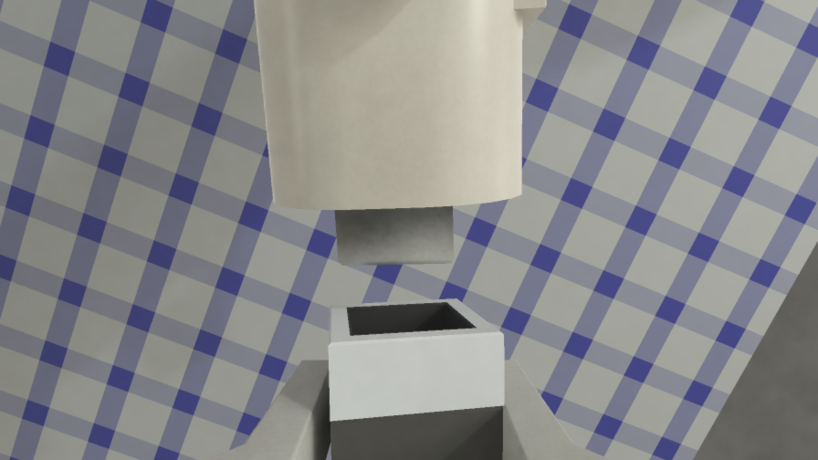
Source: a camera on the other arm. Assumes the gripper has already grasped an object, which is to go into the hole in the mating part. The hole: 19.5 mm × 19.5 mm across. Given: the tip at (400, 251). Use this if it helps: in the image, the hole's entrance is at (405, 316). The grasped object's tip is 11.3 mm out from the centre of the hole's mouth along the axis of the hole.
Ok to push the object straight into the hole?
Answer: Not yet. Tilt the object's tail end 8° to the far side, pivoting on its tip. Roll it 13° counterclockwise, as seen from its tail end. Shift the object 1 mm right and 3 mm to the near side. Then push it straight in.
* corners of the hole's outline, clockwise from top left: (348, 307), (445, 302), (474, 327), (352, 335)
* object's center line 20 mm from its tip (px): (395, 141)
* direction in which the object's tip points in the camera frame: [0.04, 0.98, 0.19]
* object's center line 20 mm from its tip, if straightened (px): (398, 142)
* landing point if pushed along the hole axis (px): (401, 312)
